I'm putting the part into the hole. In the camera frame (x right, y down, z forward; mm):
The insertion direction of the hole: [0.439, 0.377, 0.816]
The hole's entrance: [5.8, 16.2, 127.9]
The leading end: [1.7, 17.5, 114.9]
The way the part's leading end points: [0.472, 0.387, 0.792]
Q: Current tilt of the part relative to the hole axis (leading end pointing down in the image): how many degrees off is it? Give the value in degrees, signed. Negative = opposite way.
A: 1

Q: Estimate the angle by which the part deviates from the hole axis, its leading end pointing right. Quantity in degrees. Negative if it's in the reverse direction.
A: 2

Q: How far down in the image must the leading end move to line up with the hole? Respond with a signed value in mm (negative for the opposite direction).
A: -6.6

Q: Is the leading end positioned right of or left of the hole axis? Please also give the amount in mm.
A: right, 1.3 mm
